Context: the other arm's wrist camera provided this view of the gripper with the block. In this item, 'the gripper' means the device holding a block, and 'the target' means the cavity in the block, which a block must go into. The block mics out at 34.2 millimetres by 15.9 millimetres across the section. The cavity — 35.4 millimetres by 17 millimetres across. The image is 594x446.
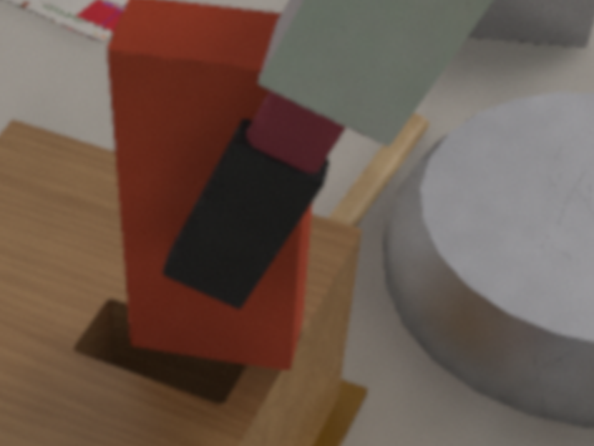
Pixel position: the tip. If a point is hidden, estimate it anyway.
(217, 331)
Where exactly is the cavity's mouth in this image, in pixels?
(163, 349)
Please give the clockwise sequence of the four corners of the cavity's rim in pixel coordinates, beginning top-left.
(108, 297), (257, 349), (222, 406), (70, 350)
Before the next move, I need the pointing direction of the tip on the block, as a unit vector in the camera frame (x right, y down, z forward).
[0.03, 0.58, 0.81]
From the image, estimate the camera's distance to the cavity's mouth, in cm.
26.2 cm
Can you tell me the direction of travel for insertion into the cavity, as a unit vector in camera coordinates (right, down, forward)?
[0.02, 0.58, 0.81]
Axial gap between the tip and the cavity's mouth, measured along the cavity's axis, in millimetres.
1.5 mm
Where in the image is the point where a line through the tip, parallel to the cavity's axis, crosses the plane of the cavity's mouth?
(217, 336)
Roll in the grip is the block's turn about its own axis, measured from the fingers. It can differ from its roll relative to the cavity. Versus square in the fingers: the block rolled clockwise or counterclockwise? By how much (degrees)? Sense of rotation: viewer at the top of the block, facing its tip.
0 degrees
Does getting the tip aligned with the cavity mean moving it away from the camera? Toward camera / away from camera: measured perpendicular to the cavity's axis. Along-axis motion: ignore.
no
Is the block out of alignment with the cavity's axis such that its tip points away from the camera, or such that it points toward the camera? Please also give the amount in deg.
0 degrees
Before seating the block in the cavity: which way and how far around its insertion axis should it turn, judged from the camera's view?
clockwise 13°
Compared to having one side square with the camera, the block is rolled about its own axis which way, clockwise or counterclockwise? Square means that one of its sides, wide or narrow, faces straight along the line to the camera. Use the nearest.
clockwise
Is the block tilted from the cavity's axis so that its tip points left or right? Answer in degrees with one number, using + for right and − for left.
+1
